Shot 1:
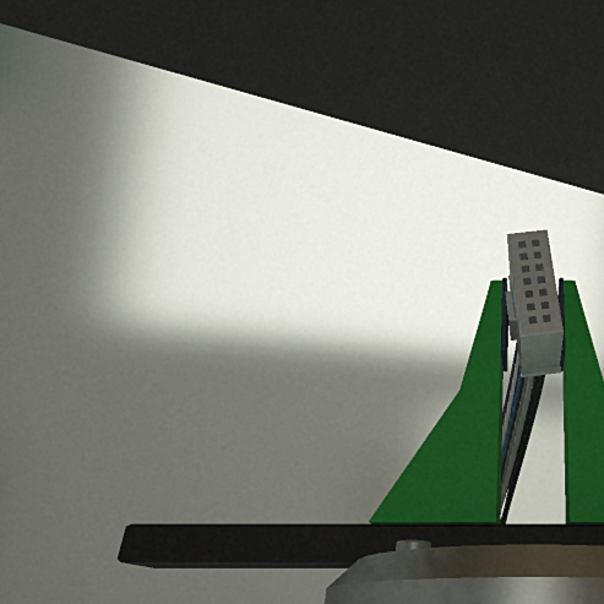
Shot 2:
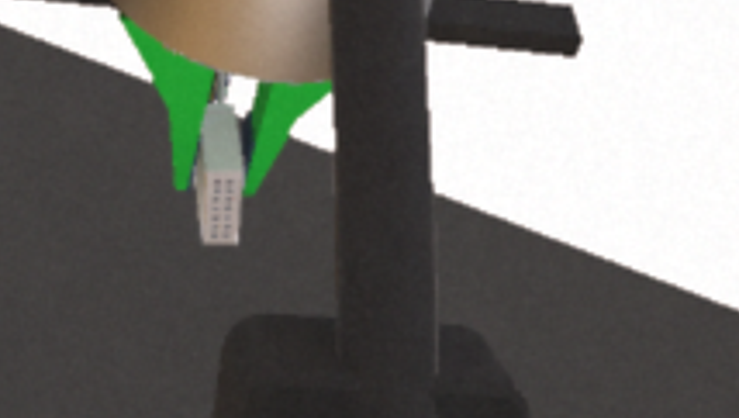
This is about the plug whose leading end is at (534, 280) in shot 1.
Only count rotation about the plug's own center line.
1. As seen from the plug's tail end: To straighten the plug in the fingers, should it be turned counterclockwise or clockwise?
counterclockwise
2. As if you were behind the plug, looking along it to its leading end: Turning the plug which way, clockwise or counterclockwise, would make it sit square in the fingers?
counterclockwise
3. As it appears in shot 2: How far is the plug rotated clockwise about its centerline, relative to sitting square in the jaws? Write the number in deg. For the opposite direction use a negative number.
-7.4
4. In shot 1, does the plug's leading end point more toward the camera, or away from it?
toward
